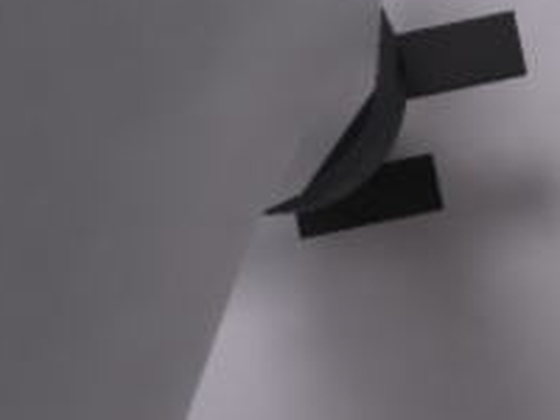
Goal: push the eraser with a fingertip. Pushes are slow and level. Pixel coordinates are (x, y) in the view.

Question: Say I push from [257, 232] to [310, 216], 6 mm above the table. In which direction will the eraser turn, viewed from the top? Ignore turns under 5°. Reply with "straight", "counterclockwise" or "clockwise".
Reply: straight
